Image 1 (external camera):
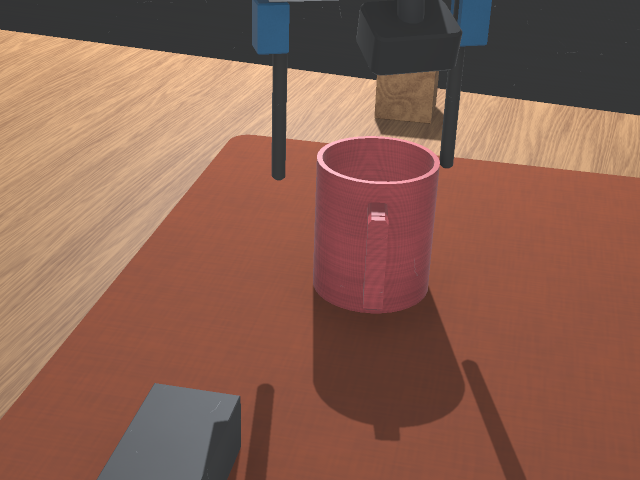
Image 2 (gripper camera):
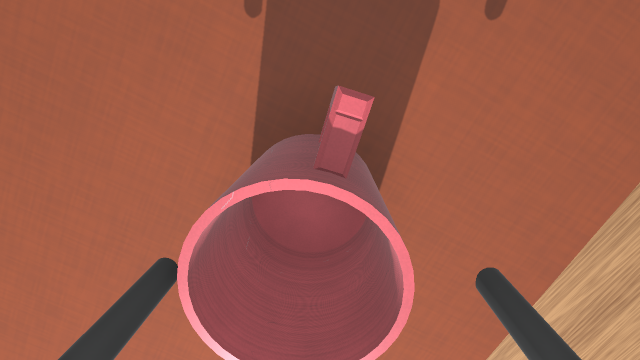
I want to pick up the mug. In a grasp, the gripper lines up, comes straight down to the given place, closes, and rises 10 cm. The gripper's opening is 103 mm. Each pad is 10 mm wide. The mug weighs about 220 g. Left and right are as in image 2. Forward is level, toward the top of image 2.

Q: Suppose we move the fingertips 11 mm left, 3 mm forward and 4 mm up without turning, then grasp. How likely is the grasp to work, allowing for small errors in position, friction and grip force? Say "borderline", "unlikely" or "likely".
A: borderline

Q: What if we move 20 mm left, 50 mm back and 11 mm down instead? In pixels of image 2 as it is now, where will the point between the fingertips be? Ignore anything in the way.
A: (279, 357)

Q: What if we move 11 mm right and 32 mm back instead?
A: (353, 345)

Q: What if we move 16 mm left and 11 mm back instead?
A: (280, 297)

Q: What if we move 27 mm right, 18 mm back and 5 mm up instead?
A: (402, 326)
